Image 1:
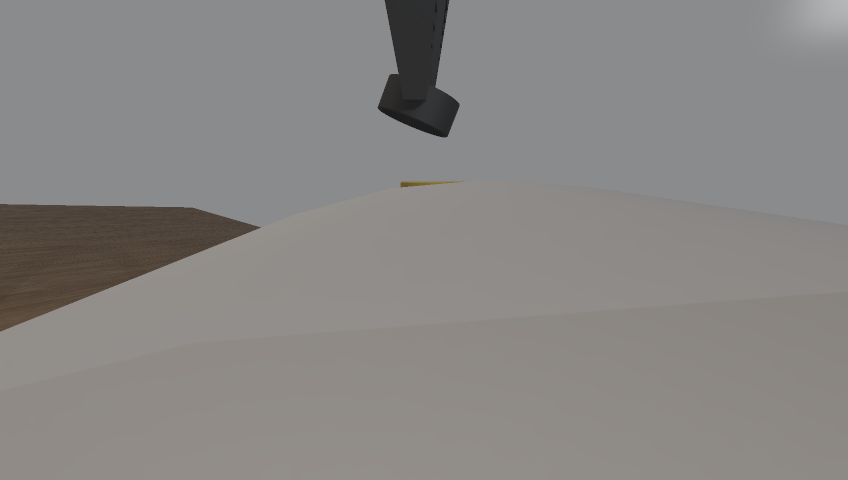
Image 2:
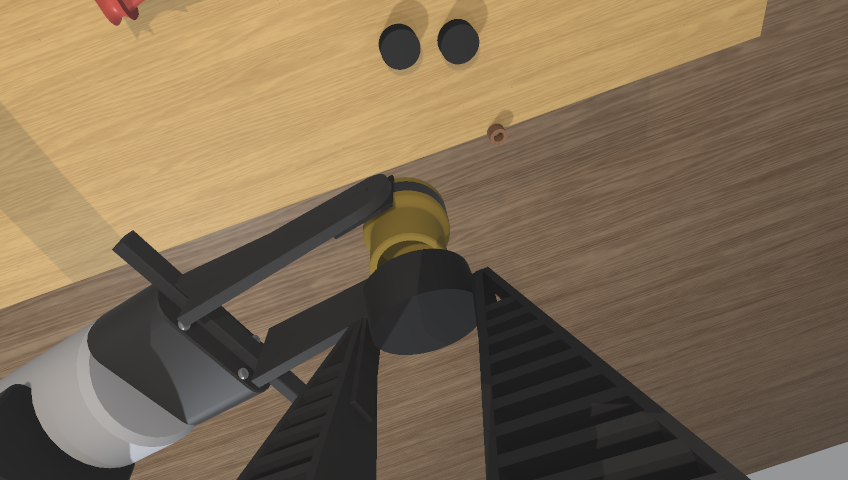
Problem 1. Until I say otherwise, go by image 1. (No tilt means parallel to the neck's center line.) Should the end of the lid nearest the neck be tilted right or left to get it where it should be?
right
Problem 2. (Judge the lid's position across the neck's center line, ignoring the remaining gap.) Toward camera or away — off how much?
6.7 mm away from the camera.
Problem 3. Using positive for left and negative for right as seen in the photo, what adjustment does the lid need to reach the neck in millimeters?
-8.8 mm
